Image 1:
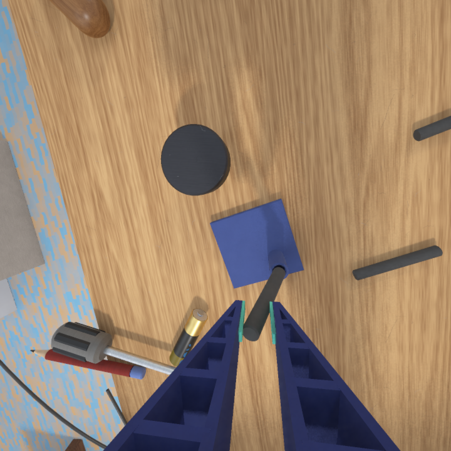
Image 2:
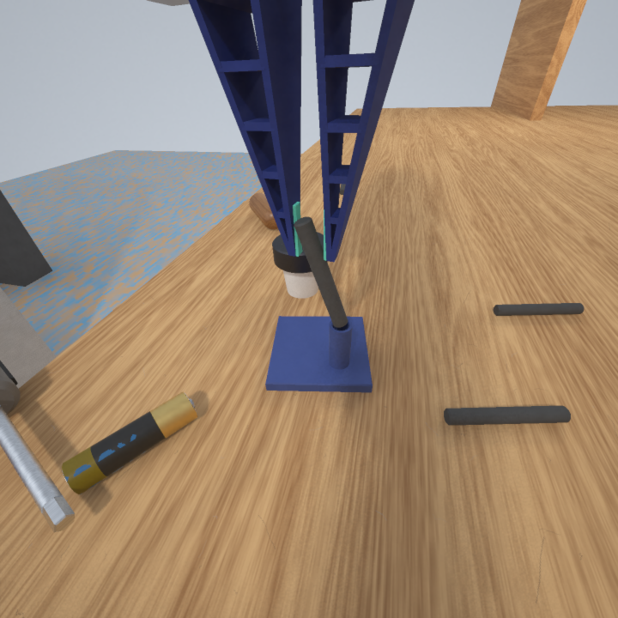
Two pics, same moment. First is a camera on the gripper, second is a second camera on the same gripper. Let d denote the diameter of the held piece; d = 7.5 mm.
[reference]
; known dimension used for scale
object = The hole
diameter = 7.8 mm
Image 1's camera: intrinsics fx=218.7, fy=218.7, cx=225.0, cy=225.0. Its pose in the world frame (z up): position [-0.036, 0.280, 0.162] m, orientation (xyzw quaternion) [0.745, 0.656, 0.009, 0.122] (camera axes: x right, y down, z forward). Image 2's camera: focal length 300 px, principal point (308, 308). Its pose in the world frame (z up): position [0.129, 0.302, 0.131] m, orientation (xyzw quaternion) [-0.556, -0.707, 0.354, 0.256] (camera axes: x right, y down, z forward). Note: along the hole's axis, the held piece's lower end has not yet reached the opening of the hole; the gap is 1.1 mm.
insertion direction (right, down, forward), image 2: [0.03, 0.78, 0.62]
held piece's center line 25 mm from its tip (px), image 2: (325, 281)
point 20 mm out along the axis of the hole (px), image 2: (342, 291)
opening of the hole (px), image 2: (340, 324)
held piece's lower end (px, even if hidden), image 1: (279, 272)
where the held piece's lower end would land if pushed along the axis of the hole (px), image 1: (279, 271)
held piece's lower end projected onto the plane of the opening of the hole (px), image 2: (340, 324)
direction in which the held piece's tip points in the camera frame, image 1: [0.43, -0.26, 0.86]
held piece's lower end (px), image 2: (340, 323)
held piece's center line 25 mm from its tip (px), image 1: (268, 294)
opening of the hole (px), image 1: (279, 271)
